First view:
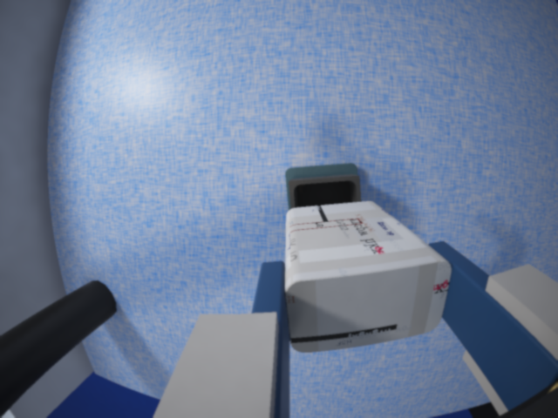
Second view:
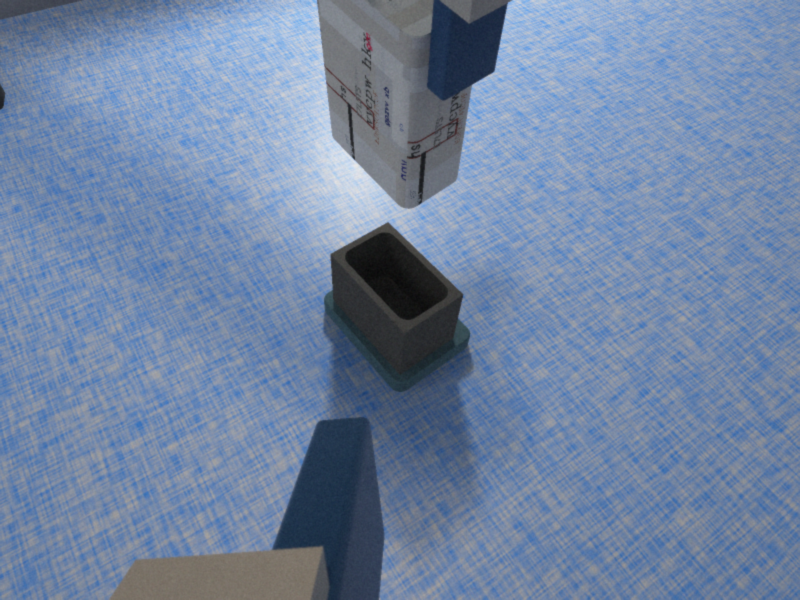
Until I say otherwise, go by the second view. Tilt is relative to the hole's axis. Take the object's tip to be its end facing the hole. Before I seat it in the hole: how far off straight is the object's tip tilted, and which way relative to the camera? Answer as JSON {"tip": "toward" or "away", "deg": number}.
{"tip": "away", "deg": 8}
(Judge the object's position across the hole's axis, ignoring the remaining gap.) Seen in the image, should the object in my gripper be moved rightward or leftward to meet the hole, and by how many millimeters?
Rightward, 4.9 mm
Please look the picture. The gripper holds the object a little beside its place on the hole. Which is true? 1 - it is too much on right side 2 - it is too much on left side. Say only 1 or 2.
2
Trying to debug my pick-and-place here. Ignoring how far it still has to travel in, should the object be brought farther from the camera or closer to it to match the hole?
Farther
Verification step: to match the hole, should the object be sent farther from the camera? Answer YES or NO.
YES
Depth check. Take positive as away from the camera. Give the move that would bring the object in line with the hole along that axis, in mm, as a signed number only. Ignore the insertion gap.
+4.0
